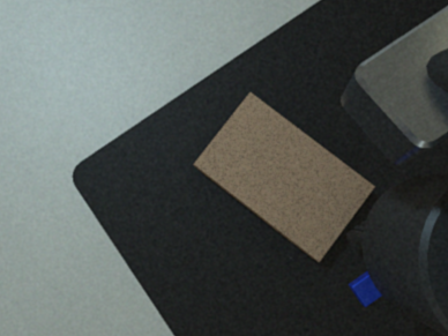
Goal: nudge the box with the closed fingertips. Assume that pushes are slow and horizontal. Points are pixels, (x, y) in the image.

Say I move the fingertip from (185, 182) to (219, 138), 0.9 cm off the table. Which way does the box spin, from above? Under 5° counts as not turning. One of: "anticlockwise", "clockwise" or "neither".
clockwise
